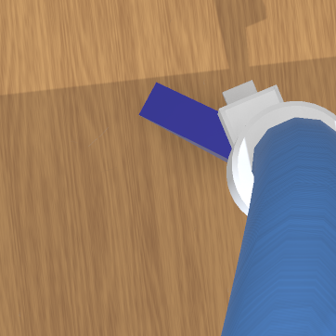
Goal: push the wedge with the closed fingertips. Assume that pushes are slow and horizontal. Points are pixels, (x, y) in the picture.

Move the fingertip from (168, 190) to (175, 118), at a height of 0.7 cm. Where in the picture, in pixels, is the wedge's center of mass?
(205, 128)

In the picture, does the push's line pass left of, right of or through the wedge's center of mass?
Left of it

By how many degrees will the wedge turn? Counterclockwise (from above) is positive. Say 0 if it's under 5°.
-24
